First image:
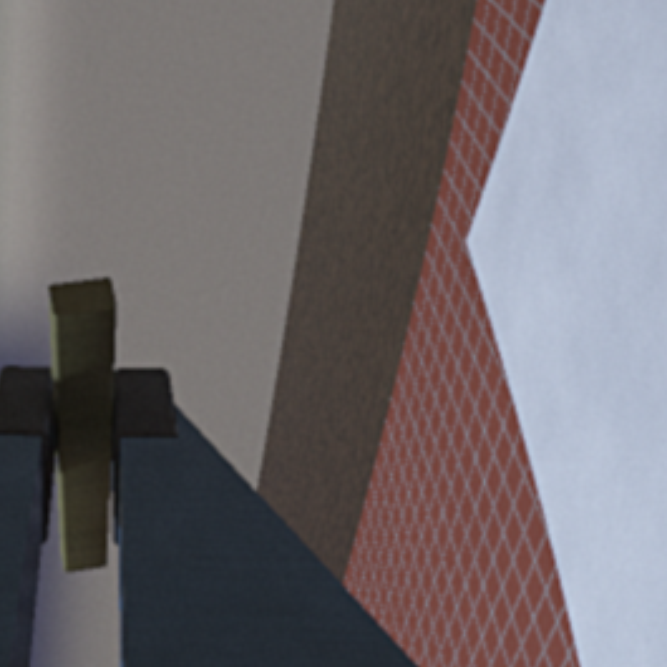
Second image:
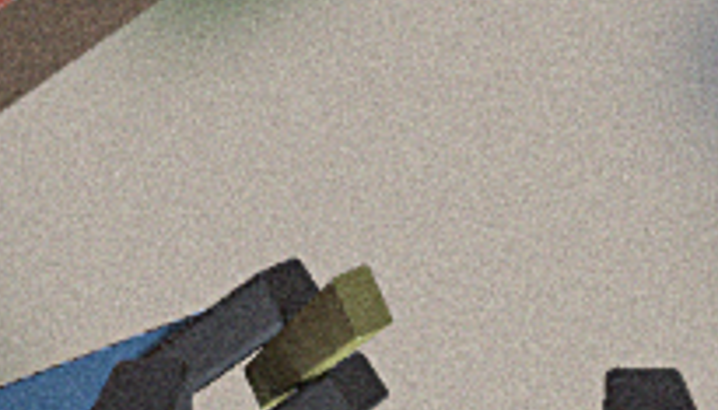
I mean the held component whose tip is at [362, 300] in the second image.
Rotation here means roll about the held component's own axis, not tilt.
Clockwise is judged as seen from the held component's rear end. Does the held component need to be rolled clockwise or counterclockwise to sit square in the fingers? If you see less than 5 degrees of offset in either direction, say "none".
clockwise
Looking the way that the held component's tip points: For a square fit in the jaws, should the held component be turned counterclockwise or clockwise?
clockwise
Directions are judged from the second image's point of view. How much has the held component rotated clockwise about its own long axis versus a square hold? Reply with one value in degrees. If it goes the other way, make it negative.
10.0
